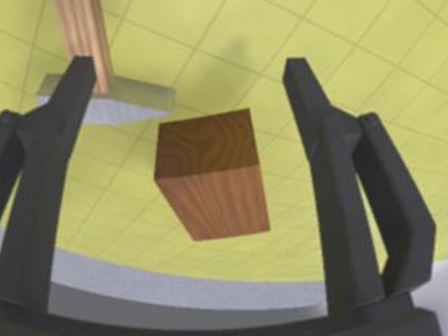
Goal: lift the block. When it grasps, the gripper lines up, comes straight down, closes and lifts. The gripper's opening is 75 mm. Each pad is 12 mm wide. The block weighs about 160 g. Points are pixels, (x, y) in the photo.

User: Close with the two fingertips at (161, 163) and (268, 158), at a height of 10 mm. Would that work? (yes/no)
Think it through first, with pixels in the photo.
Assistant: Way in: clear.
The fingers overlap it by 34 mm from their tips.
Width at the pads: 62 mm
Once gripped, the pads press on it about 10° from head-on.
Weight: about 160 g
Center of mass: (219, 184), 11 mm horizontally from the middle of where it's gripped
The pads can hold that.
Answer: yes
